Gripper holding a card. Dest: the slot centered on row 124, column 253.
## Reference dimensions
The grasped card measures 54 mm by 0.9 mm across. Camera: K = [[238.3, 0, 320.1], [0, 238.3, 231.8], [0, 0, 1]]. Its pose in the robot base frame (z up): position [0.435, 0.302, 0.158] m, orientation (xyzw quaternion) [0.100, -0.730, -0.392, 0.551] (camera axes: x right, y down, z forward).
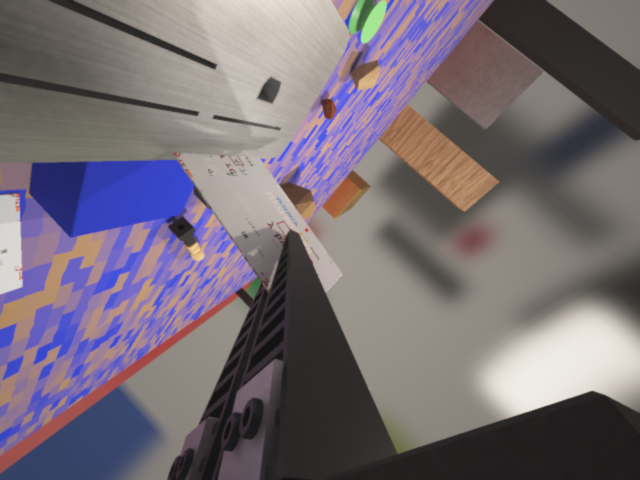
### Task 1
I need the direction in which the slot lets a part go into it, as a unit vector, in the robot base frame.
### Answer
[0.00, 0.00, -1.00]
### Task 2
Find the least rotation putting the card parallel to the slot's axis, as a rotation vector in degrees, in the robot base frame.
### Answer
[11, -4, 0]
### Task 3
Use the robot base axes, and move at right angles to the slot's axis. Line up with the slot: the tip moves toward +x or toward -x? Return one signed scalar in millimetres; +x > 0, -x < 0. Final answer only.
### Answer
-15.0
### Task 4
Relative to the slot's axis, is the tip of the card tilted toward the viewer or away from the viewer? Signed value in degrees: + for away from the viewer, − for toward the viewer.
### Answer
-1.0
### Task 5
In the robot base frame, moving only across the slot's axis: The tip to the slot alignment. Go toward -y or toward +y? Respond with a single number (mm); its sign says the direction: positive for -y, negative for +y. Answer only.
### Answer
17.6
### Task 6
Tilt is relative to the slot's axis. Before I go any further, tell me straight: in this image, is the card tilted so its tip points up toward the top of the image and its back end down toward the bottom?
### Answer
Yes
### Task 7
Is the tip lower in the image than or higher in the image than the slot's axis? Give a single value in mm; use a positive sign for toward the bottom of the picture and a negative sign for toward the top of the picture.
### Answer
22.2
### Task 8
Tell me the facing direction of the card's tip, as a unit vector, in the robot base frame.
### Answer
[-0.07, -0.18, -0.98]
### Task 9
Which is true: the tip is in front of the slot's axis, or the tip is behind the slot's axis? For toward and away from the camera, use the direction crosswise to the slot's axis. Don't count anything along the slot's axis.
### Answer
In front
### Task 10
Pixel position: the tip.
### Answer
(224, 155)
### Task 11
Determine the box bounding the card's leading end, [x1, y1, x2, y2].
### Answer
[175, 152, 257, 157]
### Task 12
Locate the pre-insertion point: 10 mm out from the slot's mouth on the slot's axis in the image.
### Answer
(266, 136)
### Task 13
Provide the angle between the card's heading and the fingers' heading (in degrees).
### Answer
57.0°
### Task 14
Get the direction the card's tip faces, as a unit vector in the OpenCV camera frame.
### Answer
[-0.58, -0.81, 0.06]
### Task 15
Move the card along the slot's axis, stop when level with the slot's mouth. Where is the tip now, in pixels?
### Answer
(219, 151)
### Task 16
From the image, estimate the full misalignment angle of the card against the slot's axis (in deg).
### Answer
11.2°
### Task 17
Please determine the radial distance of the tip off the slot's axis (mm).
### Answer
23.1 mm
